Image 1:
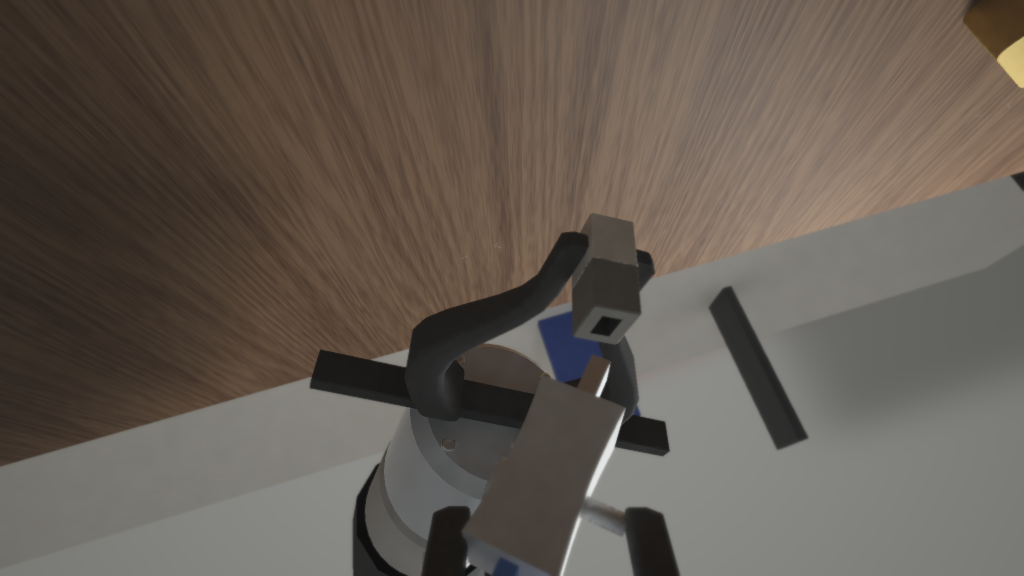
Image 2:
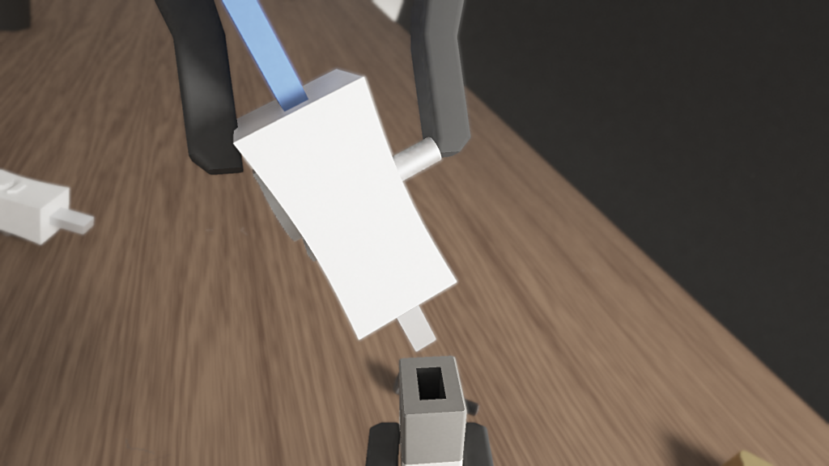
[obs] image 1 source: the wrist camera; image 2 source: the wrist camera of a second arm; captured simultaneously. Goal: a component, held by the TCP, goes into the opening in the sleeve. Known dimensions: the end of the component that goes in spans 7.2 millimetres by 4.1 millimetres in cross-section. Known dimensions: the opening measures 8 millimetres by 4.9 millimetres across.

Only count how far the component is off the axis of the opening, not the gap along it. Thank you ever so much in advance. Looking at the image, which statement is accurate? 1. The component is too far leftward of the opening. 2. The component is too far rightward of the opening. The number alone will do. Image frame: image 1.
1

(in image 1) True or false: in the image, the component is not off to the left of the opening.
False

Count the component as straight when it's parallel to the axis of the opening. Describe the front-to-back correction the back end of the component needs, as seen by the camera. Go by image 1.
Leaning away from the camera

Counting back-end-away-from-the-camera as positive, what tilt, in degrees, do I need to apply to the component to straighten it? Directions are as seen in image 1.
9 degrees

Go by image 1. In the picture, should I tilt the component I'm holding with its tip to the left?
Yes

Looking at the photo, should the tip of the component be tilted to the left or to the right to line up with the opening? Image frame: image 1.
To the left.

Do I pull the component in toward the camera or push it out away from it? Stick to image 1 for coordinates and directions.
Push it out away from the camera, 1.7 mm.

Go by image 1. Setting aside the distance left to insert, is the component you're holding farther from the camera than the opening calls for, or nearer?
Nearer

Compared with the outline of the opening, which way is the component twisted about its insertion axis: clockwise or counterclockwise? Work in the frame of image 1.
It's twisted counterclockwise.

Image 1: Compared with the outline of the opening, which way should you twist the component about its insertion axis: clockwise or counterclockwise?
Twist it clockwise.
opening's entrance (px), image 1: (605, 326)
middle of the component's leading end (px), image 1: (599, 366)
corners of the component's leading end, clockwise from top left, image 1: (592, 353), (611, 360), (606, 379), (589, 372)
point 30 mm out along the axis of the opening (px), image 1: (611, 454)
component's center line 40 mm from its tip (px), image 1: (523, 539)
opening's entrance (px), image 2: (430, 382)
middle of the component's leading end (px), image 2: (419, 334)
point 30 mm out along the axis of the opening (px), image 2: (435, 247)
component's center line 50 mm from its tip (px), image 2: (274, 68)
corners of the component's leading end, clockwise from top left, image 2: (403, 329), (422, 318), (436, 340), (416, 352)
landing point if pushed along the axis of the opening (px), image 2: (418, 379)
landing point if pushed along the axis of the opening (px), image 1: (598, 322)
